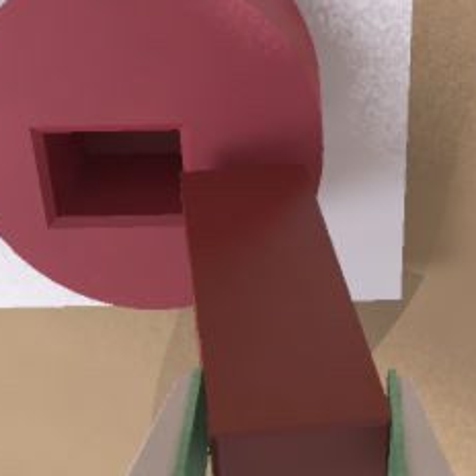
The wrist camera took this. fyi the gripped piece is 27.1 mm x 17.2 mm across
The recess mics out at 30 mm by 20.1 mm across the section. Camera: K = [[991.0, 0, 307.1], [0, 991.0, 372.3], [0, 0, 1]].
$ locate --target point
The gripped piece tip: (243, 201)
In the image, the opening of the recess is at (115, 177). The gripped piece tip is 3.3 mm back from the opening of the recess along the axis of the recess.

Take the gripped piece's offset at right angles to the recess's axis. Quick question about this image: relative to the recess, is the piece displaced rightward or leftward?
It's displaced rightward.

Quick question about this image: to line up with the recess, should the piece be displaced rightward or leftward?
It should be displaced leftward.

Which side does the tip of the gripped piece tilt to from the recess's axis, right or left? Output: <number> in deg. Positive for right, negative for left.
-9

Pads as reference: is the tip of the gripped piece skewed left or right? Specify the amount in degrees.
left, 10 degrees

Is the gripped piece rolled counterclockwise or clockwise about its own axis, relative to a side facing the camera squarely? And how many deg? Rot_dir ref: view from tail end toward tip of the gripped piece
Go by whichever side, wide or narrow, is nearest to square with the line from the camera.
clockwise, 9 degrees

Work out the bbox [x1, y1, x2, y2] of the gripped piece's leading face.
[183, 165, 300, 236]

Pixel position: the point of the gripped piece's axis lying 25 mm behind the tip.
(256, 259)

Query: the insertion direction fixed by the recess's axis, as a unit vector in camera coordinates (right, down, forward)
[-0.01, -0.56, 0.83]

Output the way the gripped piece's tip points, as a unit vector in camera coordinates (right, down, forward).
[-0.15, -0.60, 0.79]

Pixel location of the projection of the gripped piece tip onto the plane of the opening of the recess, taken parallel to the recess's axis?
(244, 195)
